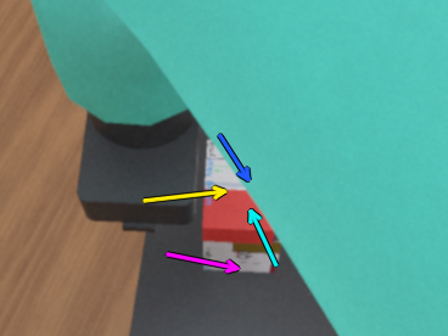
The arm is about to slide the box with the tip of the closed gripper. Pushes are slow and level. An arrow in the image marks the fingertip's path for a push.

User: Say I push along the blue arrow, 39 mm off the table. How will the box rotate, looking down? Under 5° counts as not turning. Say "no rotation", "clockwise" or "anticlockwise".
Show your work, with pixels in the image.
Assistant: The push goes from [220, 135] to [248, 179].
In the image, it goes mostly down.
The center of mass is at [242, 209].
The push's line passes right of the center of mass.
Pushing down, right of the center of mass, turns it clockwise.
Answer: clockwise
